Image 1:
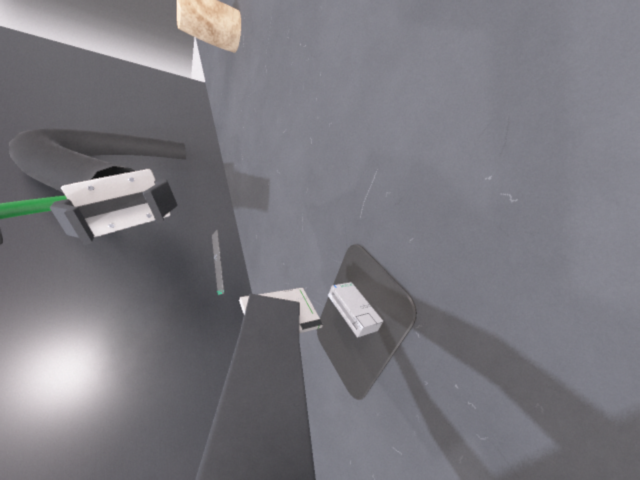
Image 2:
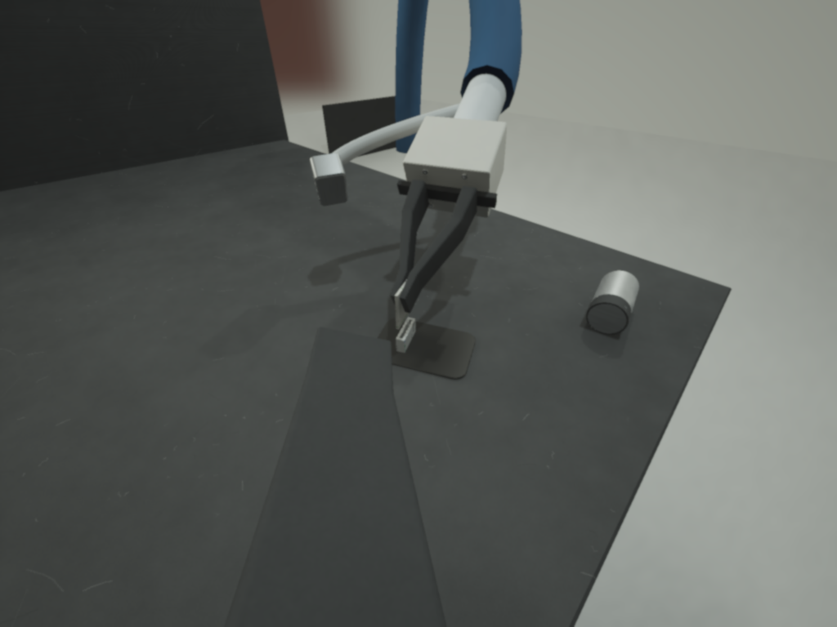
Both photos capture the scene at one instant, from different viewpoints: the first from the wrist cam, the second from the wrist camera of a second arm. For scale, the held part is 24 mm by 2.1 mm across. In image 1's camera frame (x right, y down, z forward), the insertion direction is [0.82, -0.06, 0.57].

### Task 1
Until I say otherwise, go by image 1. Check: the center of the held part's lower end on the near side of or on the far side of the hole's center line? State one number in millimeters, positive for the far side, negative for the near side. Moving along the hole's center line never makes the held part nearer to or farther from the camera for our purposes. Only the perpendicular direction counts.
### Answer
5
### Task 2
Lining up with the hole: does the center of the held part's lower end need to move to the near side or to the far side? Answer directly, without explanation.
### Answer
Near side
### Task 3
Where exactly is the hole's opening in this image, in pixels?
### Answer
[343, 310]
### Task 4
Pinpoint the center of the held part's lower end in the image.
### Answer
[311, 306]
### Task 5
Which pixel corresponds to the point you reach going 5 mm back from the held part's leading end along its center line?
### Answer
[302, 308]
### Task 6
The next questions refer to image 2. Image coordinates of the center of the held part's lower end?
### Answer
[403, 319]
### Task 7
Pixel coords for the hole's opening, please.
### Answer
[406, 328]
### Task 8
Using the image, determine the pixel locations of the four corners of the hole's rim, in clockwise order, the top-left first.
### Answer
[409, 319], [412, 319], [402, 338], [399, 337]
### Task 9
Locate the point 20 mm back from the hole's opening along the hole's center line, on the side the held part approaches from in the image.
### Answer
[405, 309]
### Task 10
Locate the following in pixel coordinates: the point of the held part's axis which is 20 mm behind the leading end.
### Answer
[403, 299]
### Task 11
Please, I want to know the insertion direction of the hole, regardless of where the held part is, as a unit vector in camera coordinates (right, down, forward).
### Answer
[-0.01, 0.78, 0.62]
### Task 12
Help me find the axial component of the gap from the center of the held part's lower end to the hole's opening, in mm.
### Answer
15
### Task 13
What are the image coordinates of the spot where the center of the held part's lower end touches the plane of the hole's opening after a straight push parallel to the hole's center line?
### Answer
[403, 333]
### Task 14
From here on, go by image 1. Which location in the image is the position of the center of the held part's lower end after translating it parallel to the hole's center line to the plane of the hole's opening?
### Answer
[336, 301]
